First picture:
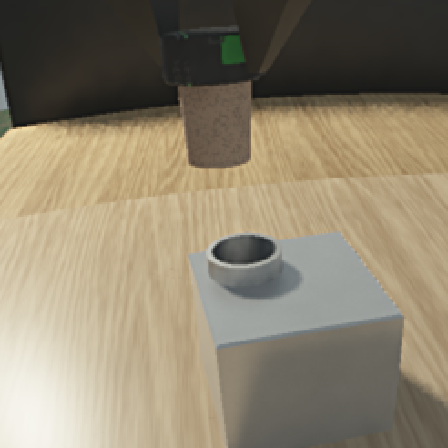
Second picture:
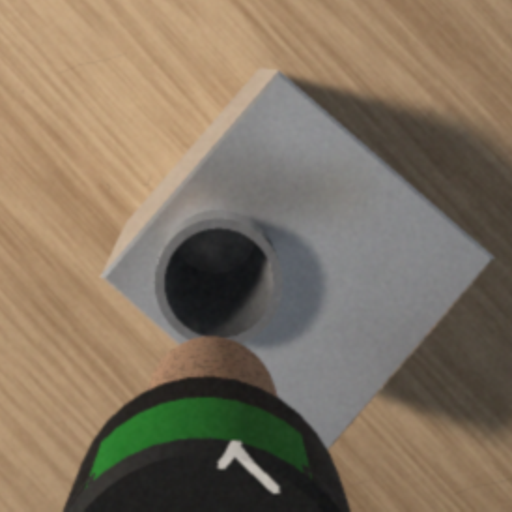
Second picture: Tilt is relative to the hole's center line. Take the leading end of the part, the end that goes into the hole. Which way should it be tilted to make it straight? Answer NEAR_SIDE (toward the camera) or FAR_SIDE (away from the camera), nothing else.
NEAR_SIDE

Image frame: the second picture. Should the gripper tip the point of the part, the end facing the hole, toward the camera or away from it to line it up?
Toward the camera

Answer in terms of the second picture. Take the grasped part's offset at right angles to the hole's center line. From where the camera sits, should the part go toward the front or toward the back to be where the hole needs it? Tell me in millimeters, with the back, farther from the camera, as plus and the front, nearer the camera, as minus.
-6.6 mm

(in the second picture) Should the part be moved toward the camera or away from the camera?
toward the camera

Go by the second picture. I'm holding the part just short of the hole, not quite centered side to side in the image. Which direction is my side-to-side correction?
Rightward.
